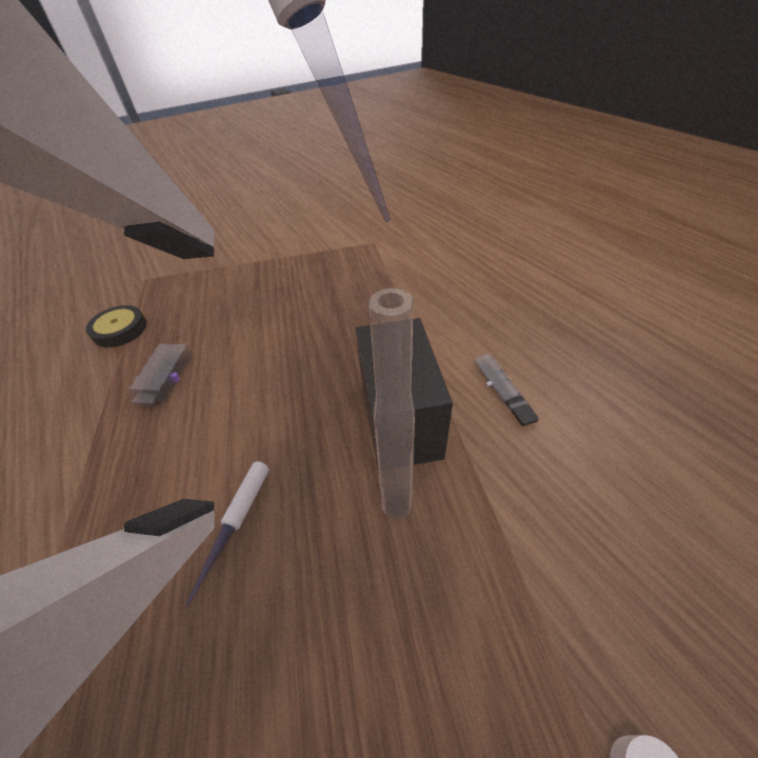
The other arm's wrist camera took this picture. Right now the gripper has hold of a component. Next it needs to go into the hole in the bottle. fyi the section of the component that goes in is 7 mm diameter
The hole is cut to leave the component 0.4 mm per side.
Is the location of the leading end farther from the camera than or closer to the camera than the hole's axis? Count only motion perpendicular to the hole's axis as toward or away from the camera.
Closer

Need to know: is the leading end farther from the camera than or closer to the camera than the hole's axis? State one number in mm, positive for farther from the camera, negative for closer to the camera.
-10

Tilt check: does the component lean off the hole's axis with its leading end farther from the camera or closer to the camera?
Closer

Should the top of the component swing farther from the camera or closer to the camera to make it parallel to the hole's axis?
Closer

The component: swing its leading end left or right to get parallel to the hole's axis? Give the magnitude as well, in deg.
Left, 22°

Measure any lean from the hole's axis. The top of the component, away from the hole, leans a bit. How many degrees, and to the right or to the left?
22° to the left

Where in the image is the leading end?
(388, 220)

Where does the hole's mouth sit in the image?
(390, 300)

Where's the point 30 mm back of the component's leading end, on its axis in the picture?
(327, 70)

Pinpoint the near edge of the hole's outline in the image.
(391, 308)

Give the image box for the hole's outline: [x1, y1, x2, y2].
[378, 292, 403, 308]

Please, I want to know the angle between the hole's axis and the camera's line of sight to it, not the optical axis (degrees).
54°

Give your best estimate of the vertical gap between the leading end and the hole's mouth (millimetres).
30 mm

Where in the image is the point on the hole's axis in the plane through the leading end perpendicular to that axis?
(388, 201)

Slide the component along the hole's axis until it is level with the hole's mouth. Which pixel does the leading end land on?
(391, 322)

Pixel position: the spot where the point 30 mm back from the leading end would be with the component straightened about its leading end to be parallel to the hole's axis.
(383, 51)
